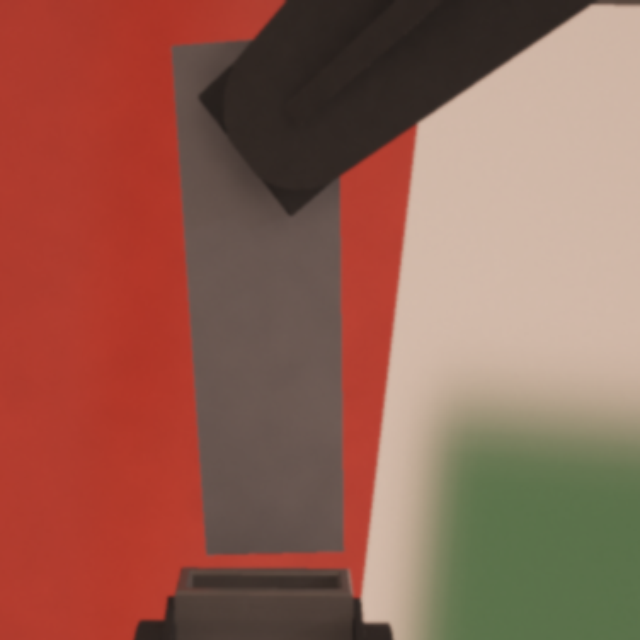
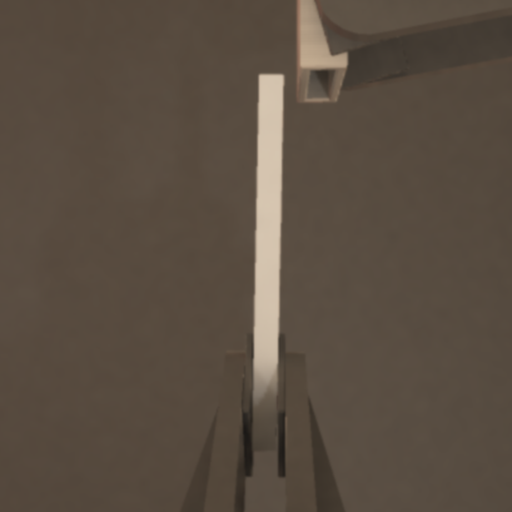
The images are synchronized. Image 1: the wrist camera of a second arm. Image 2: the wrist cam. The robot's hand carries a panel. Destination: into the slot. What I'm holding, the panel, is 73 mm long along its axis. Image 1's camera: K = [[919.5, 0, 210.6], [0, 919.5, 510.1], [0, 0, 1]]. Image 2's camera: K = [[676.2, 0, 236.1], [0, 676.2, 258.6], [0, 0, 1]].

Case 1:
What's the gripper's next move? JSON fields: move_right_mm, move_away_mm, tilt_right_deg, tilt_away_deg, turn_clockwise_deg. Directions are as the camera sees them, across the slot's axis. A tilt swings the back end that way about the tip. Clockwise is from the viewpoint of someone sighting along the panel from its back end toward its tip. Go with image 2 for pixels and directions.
{"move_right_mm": 10.1, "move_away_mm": 1.7, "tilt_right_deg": 1, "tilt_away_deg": -2, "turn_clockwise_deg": 0}
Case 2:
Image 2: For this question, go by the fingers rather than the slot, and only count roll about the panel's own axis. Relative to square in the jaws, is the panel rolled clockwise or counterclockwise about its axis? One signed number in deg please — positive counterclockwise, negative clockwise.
0
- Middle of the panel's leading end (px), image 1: (274, 548)
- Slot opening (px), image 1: (263, 579)
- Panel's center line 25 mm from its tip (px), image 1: (268, 396)
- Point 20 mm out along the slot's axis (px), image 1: (263, 453)
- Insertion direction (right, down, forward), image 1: [0.03, 0.93, 0.37]
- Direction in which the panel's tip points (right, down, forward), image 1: [0.06, 0.93, 0.35]
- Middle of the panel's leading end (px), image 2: (272, 88)
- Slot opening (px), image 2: (320, 86)
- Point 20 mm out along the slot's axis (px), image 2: (320, 181)
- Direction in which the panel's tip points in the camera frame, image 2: [0.02, -1.00, -0.01]
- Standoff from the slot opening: 1 mm
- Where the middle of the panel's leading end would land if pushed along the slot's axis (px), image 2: (272, 85)
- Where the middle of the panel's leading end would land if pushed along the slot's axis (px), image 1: (274, 551)
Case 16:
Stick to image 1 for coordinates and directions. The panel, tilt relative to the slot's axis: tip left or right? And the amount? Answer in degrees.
2 degrees right
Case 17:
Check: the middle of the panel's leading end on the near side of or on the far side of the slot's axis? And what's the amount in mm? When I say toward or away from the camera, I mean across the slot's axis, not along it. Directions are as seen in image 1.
10 mm to the far side
